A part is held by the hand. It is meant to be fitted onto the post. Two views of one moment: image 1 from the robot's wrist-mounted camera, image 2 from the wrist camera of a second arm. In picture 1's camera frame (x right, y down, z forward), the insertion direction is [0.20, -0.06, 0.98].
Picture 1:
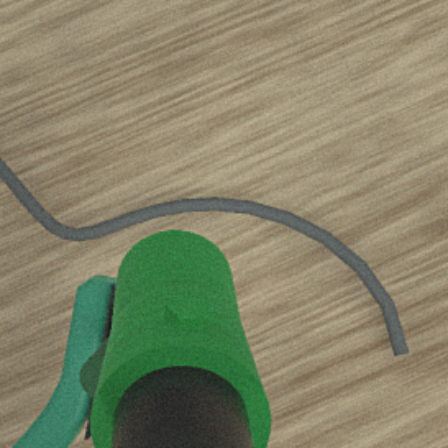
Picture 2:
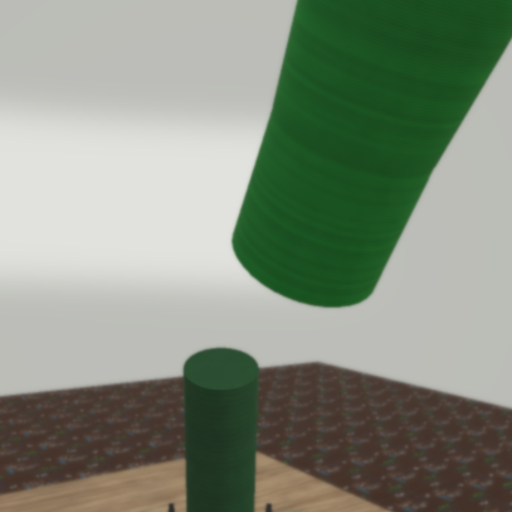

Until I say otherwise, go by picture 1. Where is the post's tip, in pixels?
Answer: (100, 378)
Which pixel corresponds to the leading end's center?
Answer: (174, 282)
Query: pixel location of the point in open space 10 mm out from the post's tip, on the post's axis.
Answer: (79, 403)
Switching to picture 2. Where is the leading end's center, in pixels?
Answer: (303, 259)
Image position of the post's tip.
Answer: (221, 367)
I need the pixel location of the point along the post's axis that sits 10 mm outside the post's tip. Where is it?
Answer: (221, 258)
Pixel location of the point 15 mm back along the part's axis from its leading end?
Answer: (354, 132)
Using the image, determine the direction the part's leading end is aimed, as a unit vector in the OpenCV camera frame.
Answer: [-0.24, 0.79, 0.56]
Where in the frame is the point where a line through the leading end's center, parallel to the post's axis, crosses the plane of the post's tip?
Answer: (302, 280)
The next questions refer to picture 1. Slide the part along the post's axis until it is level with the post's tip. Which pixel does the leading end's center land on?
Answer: (177, 278)
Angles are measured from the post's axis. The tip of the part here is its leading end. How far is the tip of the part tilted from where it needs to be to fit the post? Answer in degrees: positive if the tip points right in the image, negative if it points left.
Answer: -11.9°
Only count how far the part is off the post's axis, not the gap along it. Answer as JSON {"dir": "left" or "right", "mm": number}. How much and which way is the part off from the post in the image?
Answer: {"dir": "right", "mm": 11.4}
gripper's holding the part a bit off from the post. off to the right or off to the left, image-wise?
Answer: to the right
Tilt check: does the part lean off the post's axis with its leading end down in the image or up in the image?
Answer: up
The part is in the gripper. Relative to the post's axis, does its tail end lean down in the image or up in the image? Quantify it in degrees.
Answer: 13.7° down
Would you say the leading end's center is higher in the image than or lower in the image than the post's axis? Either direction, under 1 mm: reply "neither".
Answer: higher
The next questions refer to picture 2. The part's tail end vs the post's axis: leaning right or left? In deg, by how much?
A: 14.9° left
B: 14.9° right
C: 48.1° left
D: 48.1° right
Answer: B
